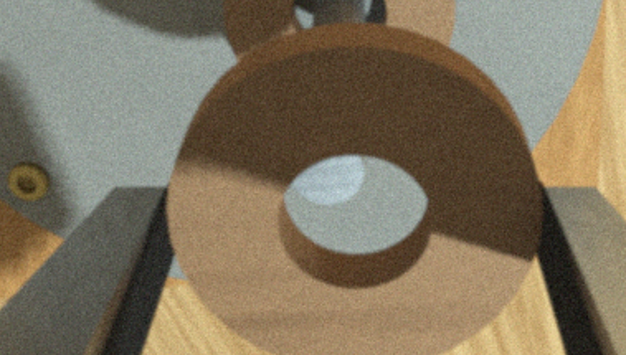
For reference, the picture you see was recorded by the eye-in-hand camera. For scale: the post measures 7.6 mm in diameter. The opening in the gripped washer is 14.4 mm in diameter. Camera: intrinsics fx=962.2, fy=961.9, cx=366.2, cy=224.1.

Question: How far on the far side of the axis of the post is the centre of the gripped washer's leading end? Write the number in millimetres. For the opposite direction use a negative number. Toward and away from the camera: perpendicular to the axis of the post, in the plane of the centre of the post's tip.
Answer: -1
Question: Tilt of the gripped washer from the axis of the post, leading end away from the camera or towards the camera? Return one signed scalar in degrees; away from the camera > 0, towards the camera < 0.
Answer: -0.2
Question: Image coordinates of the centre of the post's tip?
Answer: [327, 172]
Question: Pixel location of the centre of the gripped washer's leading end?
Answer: [355, 192]
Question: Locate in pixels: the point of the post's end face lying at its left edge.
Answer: [290, 170]
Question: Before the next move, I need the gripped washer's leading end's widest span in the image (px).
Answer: 352
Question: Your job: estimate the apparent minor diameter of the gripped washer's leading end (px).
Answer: 310
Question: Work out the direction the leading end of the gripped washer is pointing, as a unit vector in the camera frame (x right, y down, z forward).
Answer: [0.01, -0.51, 0.86]
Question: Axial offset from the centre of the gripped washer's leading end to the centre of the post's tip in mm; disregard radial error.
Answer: 5 mm
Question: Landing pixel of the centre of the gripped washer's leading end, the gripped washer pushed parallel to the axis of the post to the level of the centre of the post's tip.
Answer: [356, 169]
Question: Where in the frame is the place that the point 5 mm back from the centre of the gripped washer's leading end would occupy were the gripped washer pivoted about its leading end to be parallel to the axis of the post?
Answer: [355, 217]
